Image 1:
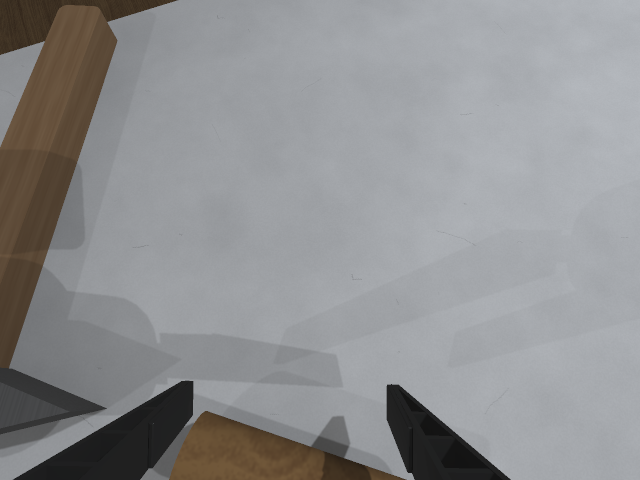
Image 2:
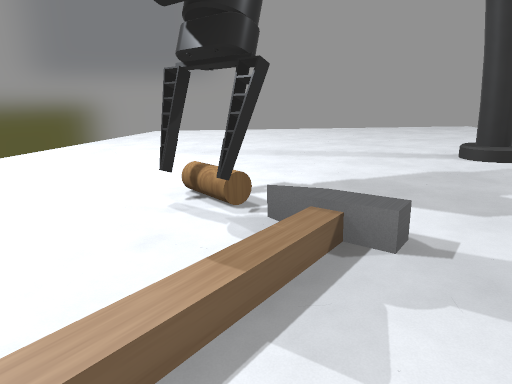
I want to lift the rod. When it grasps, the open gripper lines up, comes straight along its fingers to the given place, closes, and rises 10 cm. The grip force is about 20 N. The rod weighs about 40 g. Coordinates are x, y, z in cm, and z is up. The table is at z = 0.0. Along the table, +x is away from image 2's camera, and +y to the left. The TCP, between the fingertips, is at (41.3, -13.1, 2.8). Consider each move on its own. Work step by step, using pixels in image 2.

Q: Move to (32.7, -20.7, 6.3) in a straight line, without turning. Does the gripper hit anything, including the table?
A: Path of the gripper's tip: (192, 174) to (279, 147)
Height above the table: 2.8 cm to 6.3 cm
Nothing is in the way.
Answer: No.

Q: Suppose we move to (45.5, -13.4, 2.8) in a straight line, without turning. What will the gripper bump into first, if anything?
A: Path of the gripper's tip: (192, 174) to (202, 166)
Height above the table: 2.8 cm to 2.8 cm
After 0.4 cm, a finger hits the rod at (227, 178).
Answer: The rod

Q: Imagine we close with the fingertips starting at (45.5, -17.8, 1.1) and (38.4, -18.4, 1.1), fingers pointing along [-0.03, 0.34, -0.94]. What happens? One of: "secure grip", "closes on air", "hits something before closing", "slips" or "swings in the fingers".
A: Open fingertips: (245, 182) and (248, 200)
Their height above the table: 1.1 cm
Way in: clear.
The fingers overlap it by 1.6 cm from their tips.
They meet a corner or a slope.
That's too steep for friction to hold.
Answer: slips

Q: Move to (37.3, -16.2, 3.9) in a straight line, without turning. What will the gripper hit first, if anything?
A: Path of the gripper's tip: (192, 174) to (221, 171)
Height above the table: 2.8 cm to 3.9 cm
Nothing is in the way.
Answer: Nothing

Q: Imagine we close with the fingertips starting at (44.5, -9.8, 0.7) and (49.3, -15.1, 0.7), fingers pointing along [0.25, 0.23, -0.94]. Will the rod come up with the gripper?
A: Open fingertips: (168, 189) and (223, 178)
Their height above the table: 0.7 cm
Way in: clear.
The fingers overlap it by 2.9 cm from their tips.
Width at the pads: 3.2 cm
Once gripped, the pads press on it about 5° from head-on.
Weight: about 40 g
Center of mass: (214, 181)
The pads can hold that.
Answer: Yes.
